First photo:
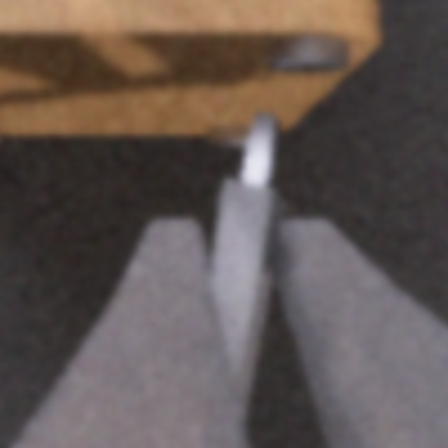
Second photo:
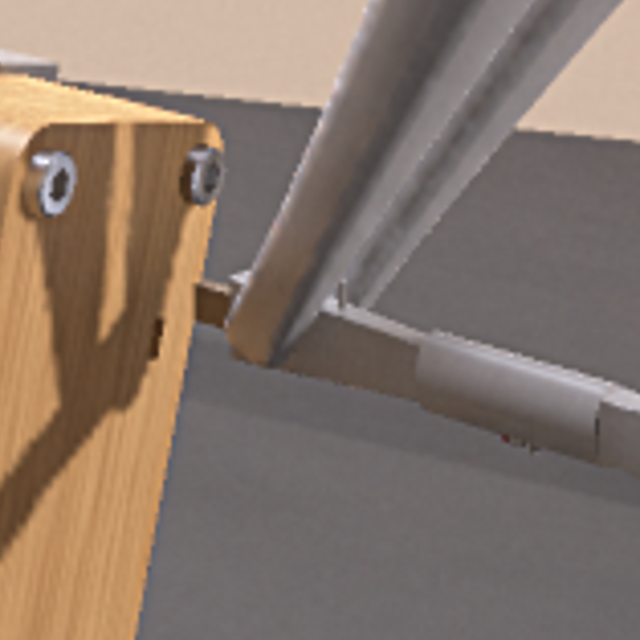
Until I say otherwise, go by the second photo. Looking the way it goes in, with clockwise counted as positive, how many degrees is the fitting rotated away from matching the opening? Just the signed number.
-14

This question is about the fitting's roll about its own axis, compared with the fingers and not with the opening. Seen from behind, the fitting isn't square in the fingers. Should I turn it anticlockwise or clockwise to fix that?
clockwise

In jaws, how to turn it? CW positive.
+14°

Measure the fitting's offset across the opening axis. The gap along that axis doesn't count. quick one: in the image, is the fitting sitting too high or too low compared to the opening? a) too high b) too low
a

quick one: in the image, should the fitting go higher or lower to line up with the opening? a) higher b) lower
b

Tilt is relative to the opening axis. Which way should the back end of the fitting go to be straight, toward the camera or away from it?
Away from the camera, by 13°.

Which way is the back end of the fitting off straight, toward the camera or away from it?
Toward the camera, by 13°.

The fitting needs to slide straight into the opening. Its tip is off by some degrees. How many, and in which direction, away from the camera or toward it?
13 degrees, away from the camera.
